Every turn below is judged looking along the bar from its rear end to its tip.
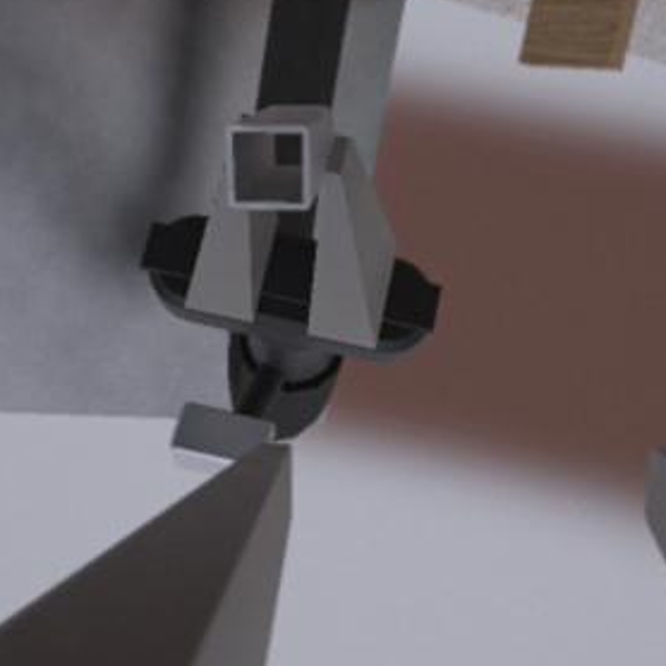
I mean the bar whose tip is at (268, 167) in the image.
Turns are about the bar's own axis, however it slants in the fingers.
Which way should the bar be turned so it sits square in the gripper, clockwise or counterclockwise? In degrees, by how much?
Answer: Counterclockwise, 12°
